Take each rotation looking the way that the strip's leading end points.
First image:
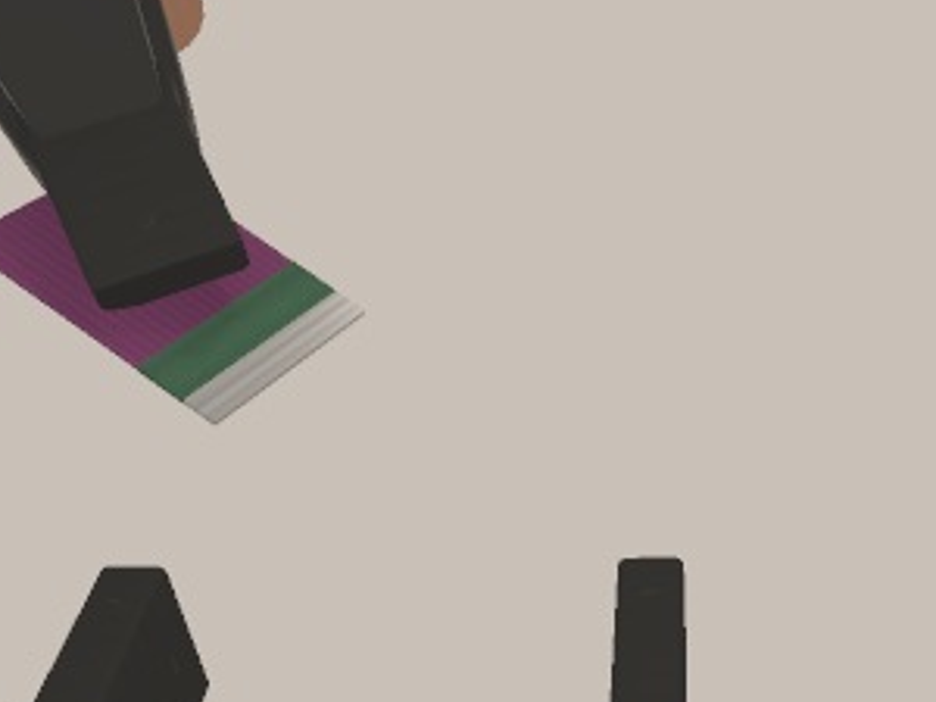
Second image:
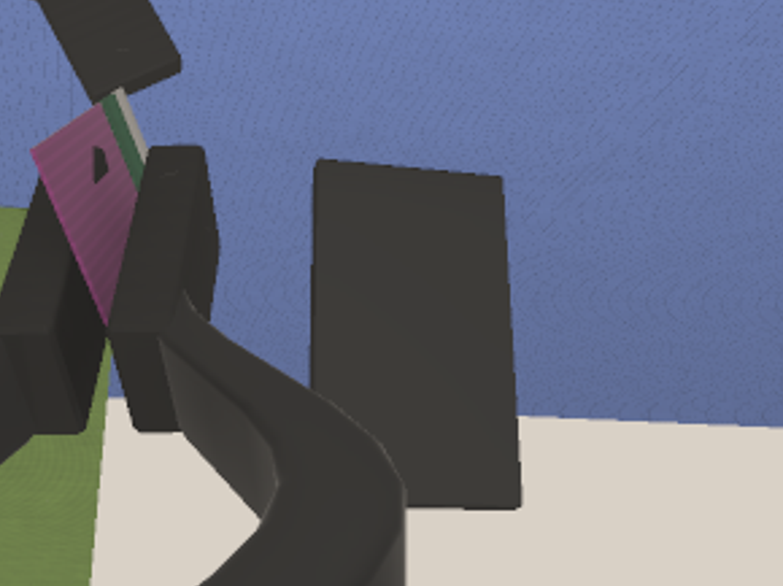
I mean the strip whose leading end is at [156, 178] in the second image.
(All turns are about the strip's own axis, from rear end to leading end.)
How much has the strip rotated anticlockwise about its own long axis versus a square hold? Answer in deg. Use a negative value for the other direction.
18.1

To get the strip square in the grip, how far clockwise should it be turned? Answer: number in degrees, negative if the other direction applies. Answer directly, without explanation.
18.1
